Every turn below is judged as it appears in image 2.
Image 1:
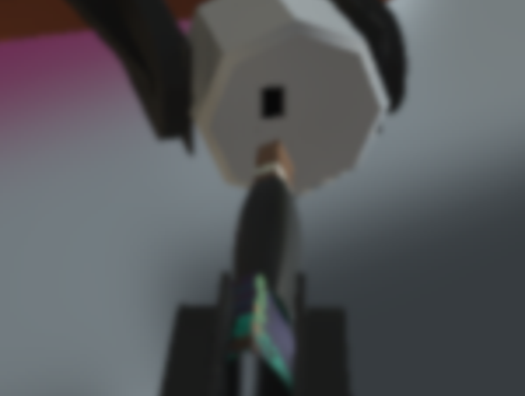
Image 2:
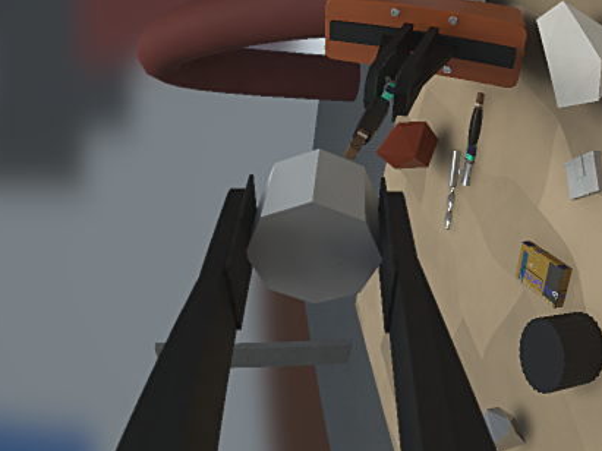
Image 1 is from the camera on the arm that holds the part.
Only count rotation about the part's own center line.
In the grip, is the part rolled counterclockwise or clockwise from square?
Clockwise
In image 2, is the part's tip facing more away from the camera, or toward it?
Toward
